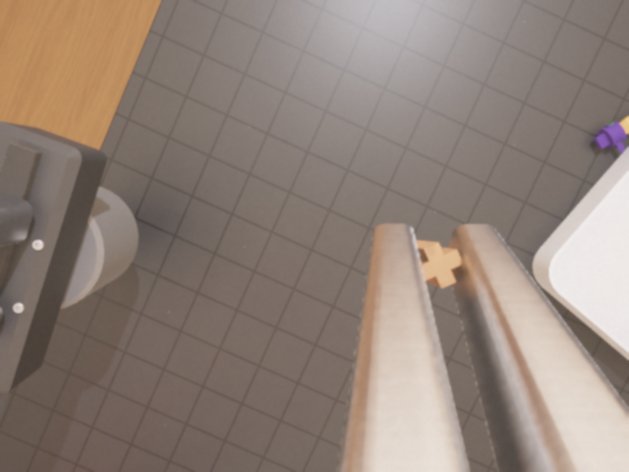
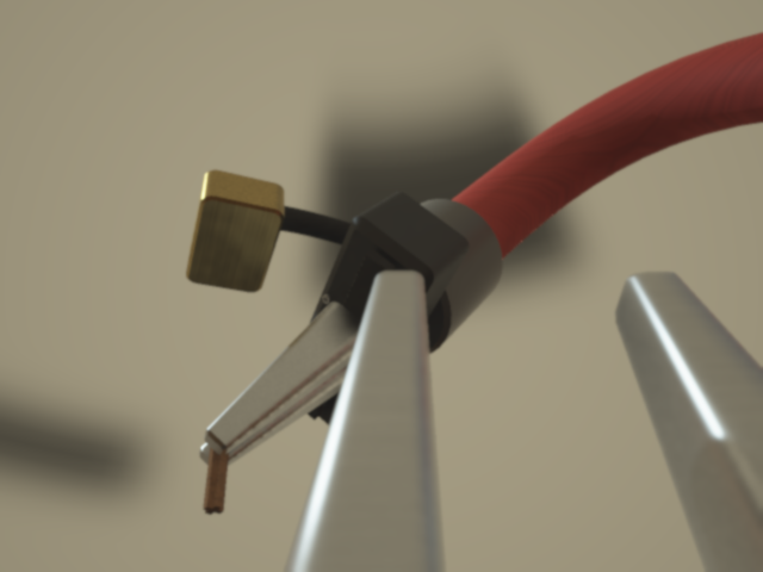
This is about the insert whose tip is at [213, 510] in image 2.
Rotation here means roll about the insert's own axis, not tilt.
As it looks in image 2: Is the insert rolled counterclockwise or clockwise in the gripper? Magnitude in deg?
Clockwise, 24°
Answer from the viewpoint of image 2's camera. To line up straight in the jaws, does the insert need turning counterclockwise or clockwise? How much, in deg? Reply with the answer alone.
Counterclockwise, 24°
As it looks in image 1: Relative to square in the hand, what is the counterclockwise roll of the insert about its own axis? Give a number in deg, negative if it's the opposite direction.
+24
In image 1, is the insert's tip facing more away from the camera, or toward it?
Away
